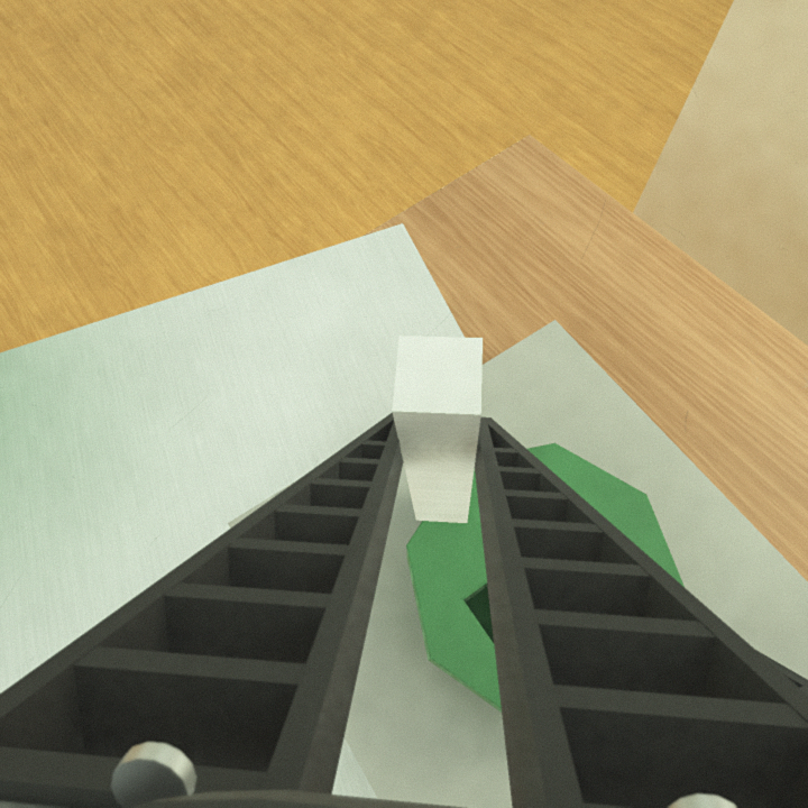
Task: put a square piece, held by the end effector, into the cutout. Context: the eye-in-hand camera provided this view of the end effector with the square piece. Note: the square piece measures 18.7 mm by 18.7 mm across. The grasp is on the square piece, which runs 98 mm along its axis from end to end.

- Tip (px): x=442, y=496
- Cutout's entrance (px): x=500, y=607
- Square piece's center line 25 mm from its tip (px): x=442, y=476
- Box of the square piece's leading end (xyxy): [416, 471, 468, 523]
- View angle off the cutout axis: 10°
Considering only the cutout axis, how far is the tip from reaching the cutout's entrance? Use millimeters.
Unclear from nearly end-on: about 9 to 33 mm. A look from the side would settle it.
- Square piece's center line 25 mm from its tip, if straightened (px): x=446, y=475
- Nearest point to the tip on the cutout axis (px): x=508, y=600
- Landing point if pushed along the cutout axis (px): x=440, y=511
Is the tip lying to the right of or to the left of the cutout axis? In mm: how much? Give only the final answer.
21.7 mm left
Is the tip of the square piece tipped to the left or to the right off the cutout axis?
Right
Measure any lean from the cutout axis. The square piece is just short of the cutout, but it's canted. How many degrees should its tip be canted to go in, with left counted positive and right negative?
+3°
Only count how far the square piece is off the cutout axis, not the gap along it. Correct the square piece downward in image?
Yes
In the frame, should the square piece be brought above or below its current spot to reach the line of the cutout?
Below
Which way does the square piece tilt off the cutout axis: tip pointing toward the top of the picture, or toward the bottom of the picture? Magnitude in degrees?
1° up
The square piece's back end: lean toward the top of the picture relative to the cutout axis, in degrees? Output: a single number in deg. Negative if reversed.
-1
